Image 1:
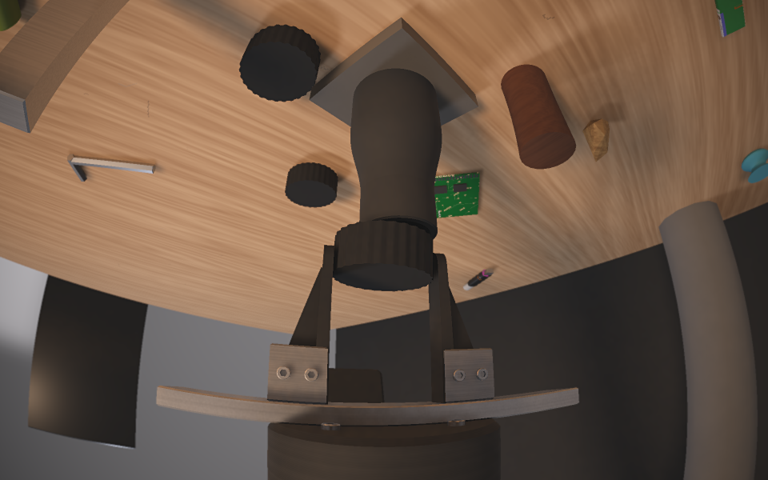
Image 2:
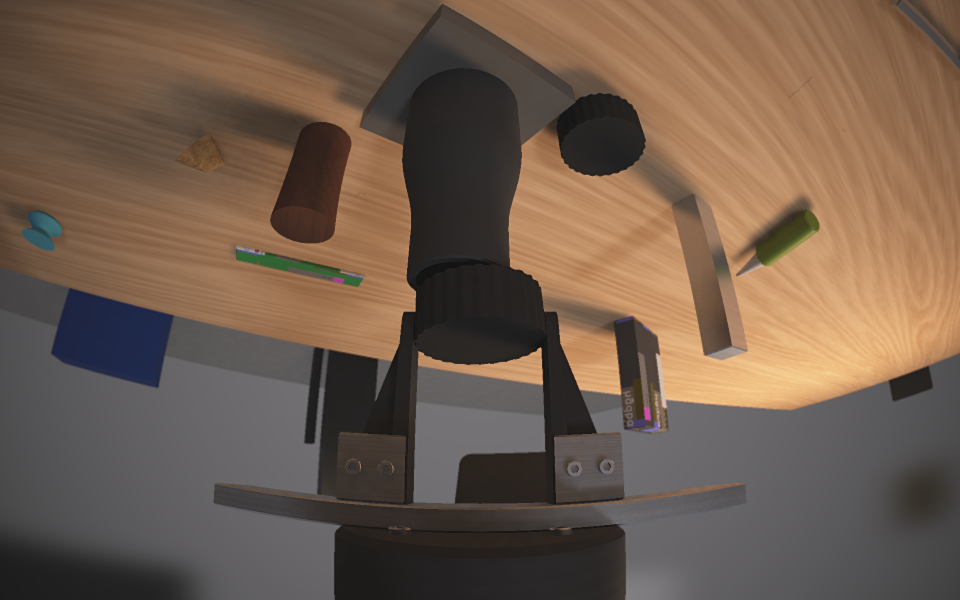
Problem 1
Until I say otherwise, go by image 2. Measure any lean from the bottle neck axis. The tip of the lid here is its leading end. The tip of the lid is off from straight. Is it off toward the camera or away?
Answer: away
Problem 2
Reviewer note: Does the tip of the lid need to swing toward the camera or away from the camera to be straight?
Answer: The tip needs to swing 3° toward the camera.
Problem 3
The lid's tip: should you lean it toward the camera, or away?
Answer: toward
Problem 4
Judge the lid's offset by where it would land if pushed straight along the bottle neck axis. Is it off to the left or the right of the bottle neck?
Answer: right
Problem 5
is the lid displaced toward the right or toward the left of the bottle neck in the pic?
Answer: toward the right
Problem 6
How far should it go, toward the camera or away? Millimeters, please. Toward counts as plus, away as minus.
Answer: +2 mm
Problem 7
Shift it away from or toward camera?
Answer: Toward
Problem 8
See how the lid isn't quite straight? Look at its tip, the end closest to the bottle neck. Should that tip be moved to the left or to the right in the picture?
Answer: Right
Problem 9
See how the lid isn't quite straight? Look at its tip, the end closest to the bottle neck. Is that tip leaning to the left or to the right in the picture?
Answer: Left
